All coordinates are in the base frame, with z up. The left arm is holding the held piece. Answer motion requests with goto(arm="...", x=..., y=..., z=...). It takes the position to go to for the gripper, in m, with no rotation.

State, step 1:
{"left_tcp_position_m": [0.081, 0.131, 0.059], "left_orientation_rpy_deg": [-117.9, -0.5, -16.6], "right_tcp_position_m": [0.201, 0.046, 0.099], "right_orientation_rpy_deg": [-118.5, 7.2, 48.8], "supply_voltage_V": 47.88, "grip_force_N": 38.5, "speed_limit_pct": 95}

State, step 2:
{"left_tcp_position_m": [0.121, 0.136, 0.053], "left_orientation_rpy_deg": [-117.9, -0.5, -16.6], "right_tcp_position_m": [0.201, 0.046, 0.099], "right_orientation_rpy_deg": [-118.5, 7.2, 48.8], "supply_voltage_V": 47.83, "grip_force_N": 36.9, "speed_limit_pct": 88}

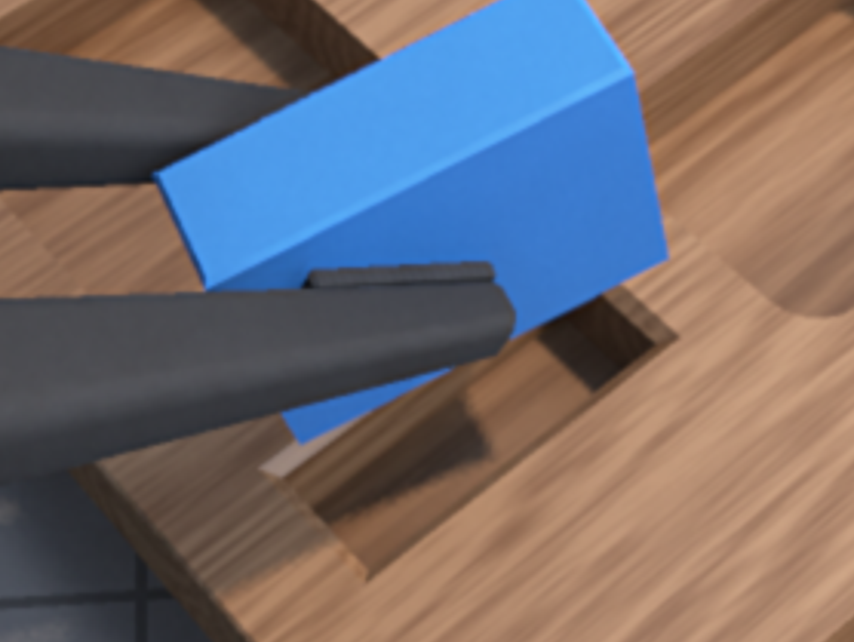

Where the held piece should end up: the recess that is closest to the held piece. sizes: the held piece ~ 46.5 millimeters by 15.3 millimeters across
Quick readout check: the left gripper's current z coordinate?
0.053
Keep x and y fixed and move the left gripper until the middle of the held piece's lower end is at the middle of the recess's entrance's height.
goto(arm="left", x=0.121, y=0.136, z=0.034)
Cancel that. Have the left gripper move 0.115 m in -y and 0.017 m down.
goto(arm="left", x=0.121, y=0.021, z=0.036)
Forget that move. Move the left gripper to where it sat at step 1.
goto(arm="left", x=0.081, y=0.131, z=0.059)
